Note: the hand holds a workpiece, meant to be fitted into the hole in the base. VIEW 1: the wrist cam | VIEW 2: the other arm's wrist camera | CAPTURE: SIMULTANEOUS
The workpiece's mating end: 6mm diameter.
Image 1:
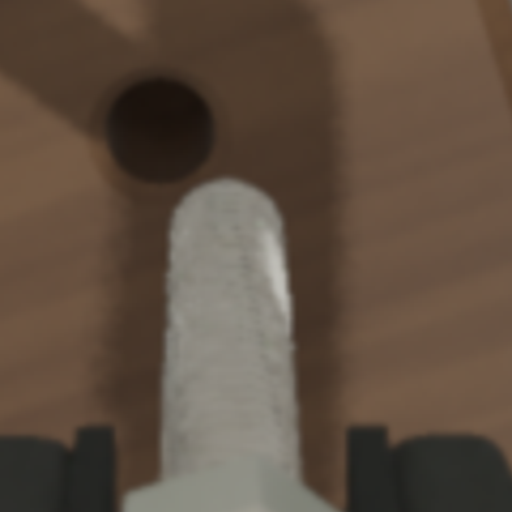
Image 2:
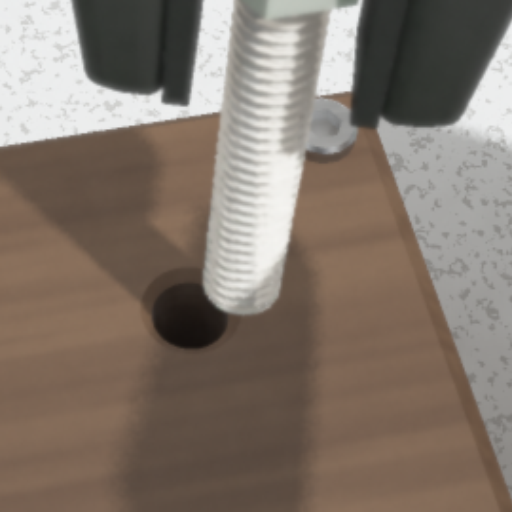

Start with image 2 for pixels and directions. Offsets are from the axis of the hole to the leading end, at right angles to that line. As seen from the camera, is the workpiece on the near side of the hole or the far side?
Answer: near
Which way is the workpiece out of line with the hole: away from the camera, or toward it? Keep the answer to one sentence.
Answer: It is out of line toward the camera.
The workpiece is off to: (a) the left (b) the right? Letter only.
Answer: b
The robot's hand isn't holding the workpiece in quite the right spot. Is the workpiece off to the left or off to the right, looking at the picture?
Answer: It's off to the right.
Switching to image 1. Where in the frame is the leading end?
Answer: (226, 231)
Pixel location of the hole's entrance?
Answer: (159, 137)
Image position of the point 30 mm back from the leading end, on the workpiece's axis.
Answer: (231, 493)
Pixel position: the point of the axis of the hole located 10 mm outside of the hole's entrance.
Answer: (156, 201)
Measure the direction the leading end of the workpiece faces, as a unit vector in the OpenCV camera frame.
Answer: [0.01, -0.48, 0.88]
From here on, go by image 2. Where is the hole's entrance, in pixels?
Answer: (190, 309)
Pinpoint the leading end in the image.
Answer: (241, 283)
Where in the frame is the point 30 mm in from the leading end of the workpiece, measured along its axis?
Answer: (279, 26)
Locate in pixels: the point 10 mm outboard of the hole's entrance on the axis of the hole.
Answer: (197, 241)
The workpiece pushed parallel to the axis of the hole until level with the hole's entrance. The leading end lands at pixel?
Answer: (233, 340)
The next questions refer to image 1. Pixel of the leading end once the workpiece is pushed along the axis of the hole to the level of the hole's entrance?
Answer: (225, 175)
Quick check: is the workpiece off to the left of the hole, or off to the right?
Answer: It's off to the right.
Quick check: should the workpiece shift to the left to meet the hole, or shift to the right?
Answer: It should shift to the left.
